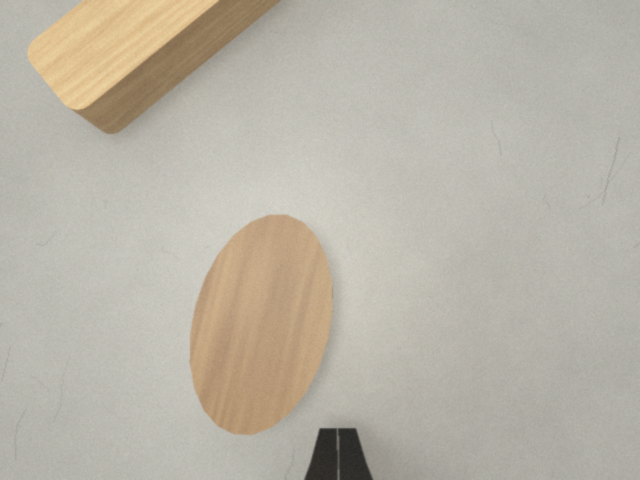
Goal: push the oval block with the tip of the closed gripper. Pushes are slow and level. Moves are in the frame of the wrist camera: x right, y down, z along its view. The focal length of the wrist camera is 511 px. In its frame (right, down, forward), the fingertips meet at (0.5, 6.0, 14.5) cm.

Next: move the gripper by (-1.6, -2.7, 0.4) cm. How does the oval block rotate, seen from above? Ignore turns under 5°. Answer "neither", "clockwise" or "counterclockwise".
neither

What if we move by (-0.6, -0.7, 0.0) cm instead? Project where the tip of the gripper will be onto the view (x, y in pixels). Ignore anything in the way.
(318, 427)

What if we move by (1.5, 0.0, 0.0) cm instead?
(391, 453)
